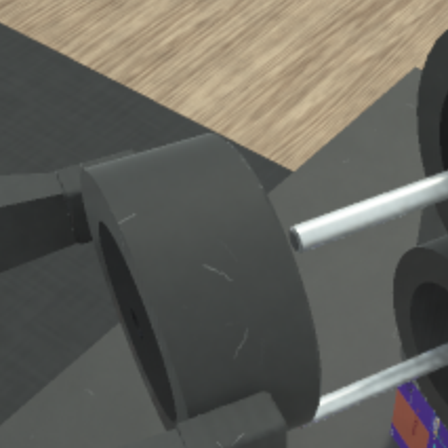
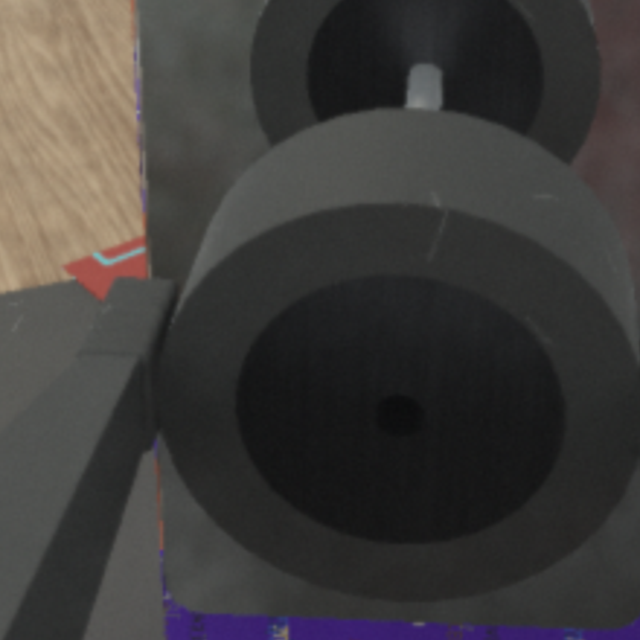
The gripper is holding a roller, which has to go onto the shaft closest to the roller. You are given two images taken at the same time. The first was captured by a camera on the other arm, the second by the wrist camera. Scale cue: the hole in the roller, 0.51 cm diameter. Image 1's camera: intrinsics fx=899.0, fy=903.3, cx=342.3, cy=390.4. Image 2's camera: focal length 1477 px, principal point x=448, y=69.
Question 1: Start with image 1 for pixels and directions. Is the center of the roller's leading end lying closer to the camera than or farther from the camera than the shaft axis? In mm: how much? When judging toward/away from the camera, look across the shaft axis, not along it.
Farther, 4 mm

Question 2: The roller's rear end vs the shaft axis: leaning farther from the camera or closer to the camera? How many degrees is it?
Farther, 1 deg

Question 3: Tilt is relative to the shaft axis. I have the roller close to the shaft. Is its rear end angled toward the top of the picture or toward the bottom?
Top

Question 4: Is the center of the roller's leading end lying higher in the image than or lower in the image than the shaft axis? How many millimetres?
Lower, 4 mm

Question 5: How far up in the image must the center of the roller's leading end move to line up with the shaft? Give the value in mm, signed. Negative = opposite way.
+4
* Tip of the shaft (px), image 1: x=293, y=240
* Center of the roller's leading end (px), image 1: x=258, y=282
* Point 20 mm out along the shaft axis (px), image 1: x=177, y=283
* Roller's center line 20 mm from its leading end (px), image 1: x=141, y=322
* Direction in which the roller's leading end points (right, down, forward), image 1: [0.89, -0.35, 0.29]
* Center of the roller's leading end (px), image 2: x=414, y=299
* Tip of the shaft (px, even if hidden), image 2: x=414, y=223
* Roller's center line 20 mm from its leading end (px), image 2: x=400, y=411
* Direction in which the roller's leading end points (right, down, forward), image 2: [0.05, -0.41, 0.91]
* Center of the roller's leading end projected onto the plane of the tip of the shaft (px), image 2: x=417, y=267
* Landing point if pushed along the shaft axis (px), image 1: x=295, y=268
